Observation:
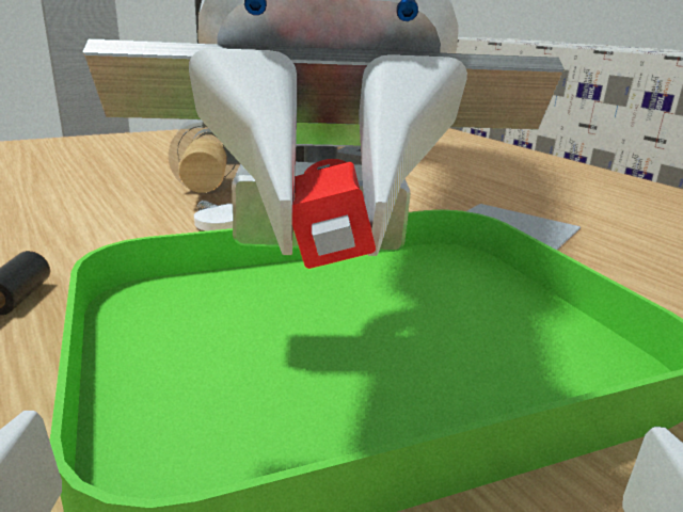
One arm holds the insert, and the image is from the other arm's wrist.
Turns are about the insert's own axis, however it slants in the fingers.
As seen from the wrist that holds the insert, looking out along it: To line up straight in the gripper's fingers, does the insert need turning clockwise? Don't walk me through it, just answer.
no
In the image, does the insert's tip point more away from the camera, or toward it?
toward
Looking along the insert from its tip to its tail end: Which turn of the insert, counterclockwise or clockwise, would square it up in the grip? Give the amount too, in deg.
clockwise, 16 degrees
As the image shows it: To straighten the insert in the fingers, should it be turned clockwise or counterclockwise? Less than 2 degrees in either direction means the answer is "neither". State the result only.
clockwise
